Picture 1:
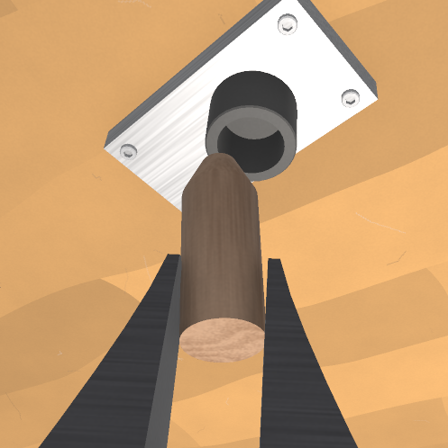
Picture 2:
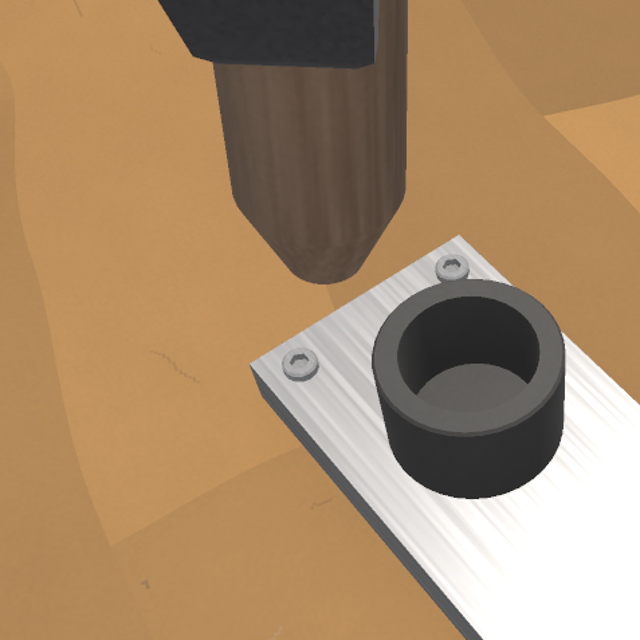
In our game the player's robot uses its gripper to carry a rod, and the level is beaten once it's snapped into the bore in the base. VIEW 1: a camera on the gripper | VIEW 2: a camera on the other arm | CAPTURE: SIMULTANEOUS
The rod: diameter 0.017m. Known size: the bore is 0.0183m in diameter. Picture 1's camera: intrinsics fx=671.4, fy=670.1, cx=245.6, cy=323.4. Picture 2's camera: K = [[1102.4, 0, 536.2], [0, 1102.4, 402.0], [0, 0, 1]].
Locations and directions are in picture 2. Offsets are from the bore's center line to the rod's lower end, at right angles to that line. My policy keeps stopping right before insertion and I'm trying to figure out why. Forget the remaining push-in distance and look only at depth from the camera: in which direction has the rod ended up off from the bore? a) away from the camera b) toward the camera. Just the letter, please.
b

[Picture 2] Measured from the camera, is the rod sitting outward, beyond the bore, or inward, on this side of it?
Inward

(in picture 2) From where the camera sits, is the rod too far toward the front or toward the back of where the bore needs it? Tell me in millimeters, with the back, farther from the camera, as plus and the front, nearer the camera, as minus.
-3 mm

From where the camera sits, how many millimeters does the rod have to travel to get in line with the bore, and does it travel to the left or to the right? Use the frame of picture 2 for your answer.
14 mm, to the right

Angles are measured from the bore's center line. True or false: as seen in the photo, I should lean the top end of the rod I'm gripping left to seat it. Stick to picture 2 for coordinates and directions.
True

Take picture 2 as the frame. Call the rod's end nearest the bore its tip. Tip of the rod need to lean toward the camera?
No
